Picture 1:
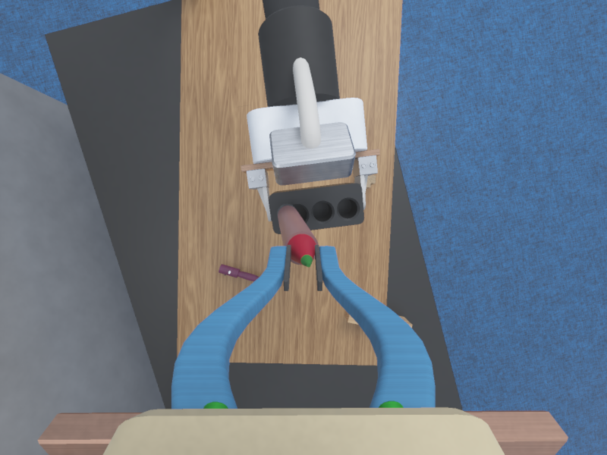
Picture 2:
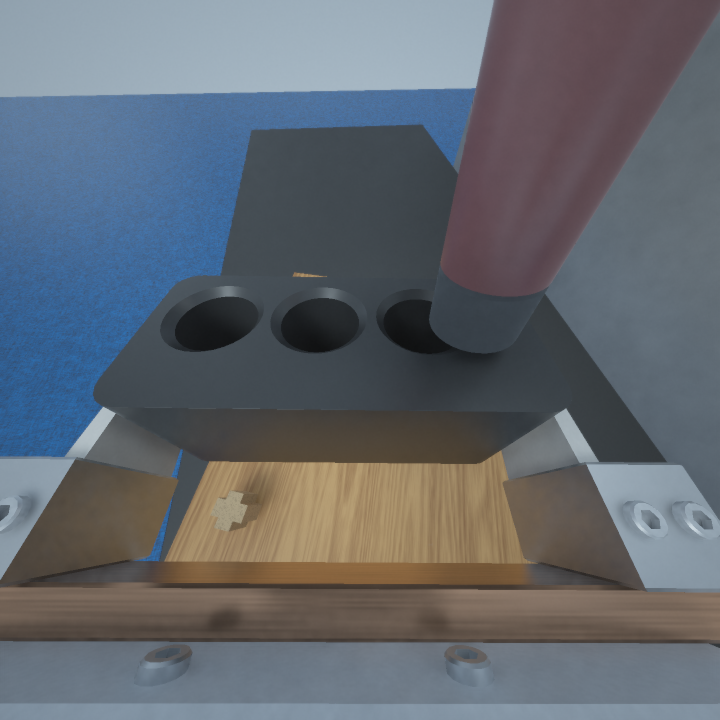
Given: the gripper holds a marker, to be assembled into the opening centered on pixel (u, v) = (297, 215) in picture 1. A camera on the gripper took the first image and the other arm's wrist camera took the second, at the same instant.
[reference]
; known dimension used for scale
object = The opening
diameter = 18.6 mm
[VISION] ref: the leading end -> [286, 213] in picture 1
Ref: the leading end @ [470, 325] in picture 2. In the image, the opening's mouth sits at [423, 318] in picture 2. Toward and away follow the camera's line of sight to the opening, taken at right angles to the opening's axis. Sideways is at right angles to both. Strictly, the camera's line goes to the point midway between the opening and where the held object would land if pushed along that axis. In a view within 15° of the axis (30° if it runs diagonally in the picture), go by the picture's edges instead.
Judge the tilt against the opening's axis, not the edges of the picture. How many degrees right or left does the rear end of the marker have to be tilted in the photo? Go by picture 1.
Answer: 5° left.

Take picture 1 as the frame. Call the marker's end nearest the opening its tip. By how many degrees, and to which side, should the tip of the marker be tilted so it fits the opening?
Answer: 5° to the right

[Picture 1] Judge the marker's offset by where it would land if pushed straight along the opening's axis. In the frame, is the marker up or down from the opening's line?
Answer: It's up from the line in the frame.

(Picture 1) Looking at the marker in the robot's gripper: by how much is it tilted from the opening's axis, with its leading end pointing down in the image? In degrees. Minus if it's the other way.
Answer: -2

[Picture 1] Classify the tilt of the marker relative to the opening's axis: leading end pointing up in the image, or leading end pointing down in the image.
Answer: up
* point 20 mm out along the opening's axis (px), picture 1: [297, 218]
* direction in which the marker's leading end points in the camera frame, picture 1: [-0.13, -0.21, 0.97]
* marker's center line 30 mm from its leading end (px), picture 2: [541, 144]
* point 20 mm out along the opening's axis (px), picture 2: [450, 228]
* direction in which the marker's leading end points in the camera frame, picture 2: [0.06, 0.64, 0.76]
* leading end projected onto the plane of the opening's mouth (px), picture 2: [468, 329]
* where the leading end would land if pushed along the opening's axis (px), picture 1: [286, 213]
